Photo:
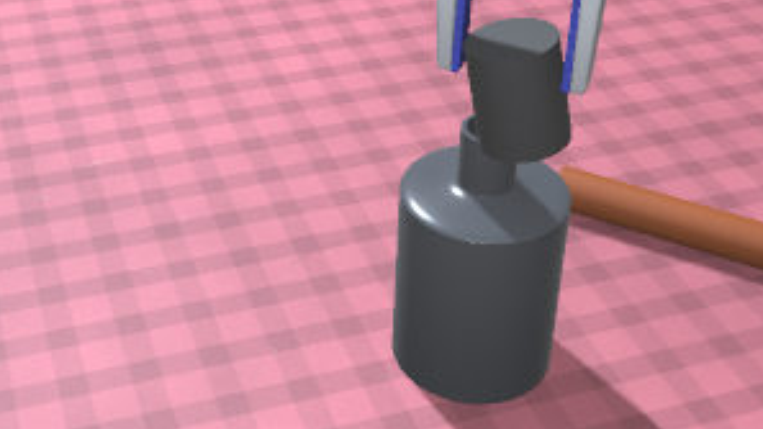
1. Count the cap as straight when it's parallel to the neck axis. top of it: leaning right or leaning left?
left
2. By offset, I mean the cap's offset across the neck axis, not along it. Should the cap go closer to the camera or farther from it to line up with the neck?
Farther
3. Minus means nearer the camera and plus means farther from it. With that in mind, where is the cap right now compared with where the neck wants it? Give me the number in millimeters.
-7.8 mm
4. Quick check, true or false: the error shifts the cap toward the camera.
True
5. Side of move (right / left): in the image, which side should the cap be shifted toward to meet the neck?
Left
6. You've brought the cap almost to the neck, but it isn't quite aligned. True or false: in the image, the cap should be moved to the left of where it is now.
True
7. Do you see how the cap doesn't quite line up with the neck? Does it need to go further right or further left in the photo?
It needs to go further left.
